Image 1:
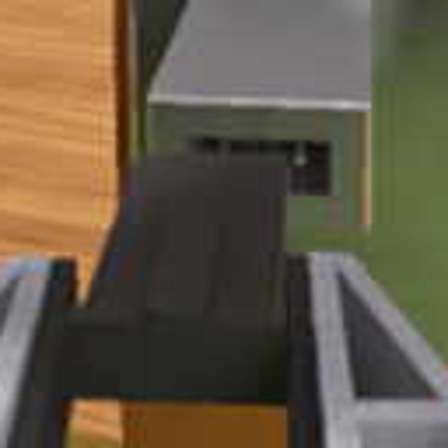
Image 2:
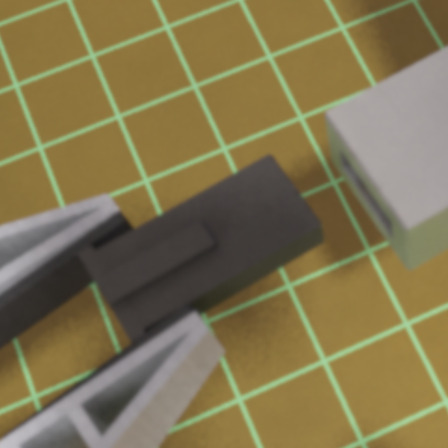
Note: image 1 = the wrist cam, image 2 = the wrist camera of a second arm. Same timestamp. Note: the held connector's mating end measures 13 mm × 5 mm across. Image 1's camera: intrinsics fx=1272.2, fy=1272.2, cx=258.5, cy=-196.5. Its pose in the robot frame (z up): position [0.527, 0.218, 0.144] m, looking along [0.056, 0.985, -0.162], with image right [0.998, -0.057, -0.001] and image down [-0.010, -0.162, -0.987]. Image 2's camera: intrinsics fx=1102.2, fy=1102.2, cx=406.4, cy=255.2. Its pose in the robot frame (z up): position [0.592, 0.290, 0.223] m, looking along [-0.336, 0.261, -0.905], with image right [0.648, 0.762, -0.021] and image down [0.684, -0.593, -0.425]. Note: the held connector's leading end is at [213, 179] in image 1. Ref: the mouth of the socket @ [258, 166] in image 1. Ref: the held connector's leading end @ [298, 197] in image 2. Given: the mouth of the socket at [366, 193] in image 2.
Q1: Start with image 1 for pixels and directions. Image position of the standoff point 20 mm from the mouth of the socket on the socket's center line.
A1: [236, 280]
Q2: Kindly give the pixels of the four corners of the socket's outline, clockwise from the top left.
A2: [186, 136], [331, 141], [330, 197], [186, 191]
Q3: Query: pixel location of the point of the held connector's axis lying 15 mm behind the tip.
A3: [195, 264]
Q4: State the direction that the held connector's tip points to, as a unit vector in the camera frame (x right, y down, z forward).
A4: [0.05, -0.13, 0.99]
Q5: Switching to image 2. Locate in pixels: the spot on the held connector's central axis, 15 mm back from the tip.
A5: [199, 253]
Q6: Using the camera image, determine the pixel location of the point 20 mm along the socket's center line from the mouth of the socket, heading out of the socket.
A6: [236, 266]
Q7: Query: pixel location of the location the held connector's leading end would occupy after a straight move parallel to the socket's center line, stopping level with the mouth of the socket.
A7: [352, 167]
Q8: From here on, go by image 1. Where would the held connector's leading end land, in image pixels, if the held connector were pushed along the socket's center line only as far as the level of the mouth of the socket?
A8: [224, 138]
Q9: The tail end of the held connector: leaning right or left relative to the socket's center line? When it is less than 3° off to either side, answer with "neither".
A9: neither
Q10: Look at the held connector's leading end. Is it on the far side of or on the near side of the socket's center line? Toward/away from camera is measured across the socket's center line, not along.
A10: Near side
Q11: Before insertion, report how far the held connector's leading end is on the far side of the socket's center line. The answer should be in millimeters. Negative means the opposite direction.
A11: -2.0
